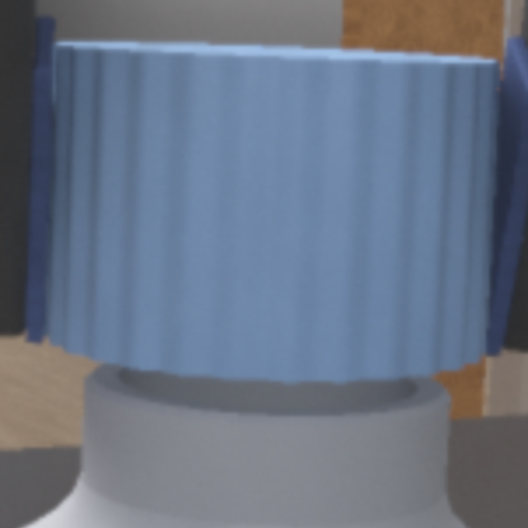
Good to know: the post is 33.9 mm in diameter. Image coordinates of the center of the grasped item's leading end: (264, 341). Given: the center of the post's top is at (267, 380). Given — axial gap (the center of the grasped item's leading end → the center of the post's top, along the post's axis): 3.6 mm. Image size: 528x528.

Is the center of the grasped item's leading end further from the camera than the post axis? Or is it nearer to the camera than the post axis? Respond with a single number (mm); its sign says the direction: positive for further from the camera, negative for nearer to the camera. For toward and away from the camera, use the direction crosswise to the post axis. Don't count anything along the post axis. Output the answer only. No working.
+0.1
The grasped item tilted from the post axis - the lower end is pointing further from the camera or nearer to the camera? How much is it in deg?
0°
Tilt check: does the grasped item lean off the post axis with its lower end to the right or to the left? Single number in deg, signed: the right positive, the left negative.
0
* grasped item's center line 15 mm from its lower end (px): (271, 178)
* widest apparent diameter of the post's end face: 351 px
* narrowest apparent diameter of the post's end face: 64 px
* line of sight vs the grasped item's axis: 81°
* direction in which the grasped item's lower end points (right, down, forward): [-0.04, 0.99, 0.11]
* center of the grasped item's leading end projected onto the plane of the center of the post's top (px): (263, 379)
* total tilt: 0°
